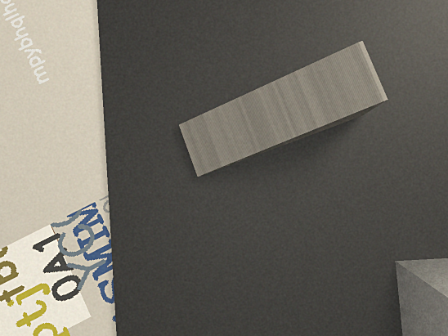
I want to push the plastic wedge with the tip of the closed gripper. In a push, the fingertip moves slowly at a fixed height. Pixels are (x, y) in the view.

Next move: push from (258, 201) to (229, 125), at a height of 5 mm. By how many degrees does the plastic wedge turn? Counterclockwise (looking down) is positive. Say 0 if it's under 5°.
-29
